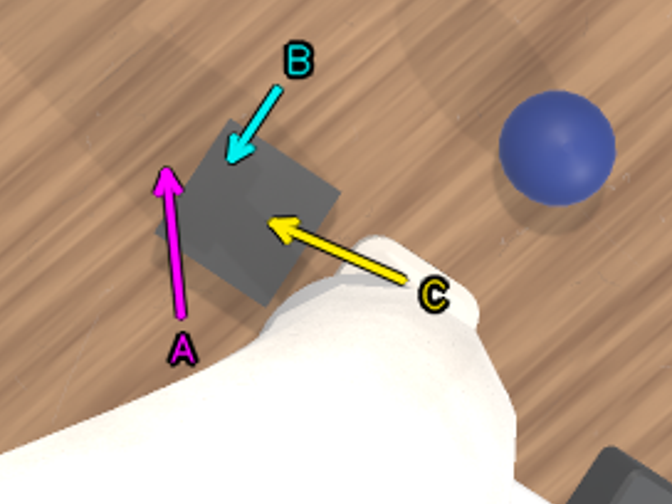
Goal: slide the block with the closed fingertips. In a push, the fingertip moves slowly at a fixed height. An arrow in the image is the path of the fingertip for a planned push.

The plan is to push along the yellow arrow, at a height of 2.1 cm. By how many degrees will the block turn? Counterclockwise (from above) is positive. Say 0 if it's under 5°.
0
